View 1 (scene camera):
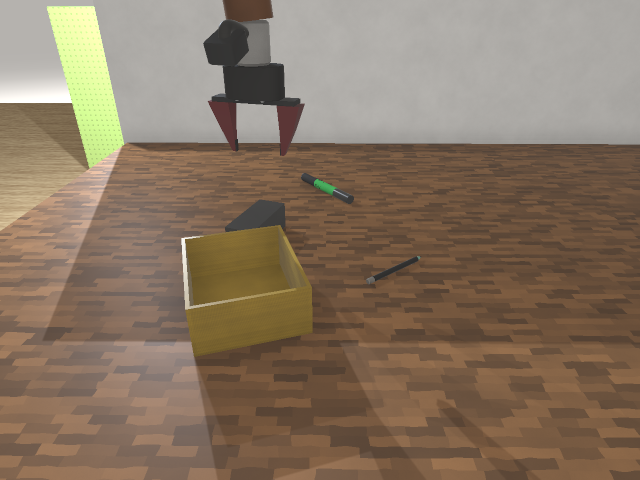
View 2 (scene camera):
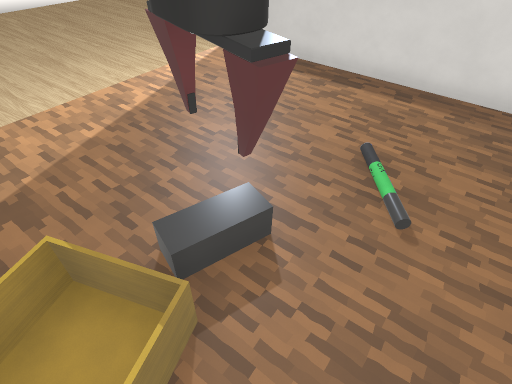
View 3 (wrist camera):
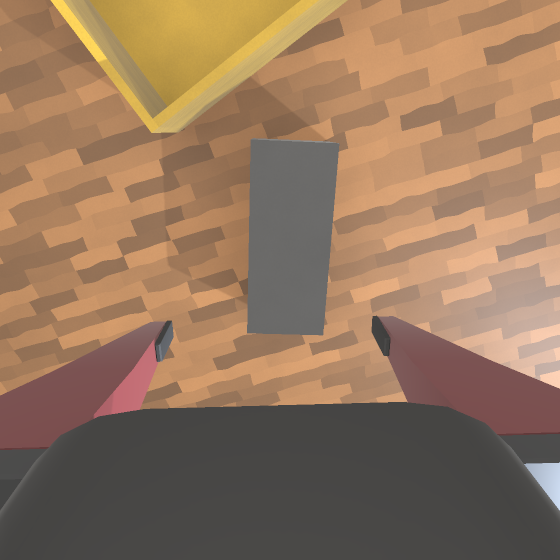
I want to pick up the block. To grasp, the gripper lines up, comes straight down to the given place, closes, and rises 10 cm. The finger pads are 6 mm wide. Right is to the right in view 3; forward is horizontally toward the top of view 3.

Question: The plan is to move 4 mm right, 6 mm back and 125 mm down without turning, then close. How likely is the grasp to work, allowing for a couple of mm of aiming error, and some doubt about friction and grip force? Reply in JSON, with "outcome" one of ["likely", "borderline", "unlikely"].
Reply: {"outcome": "likely"}
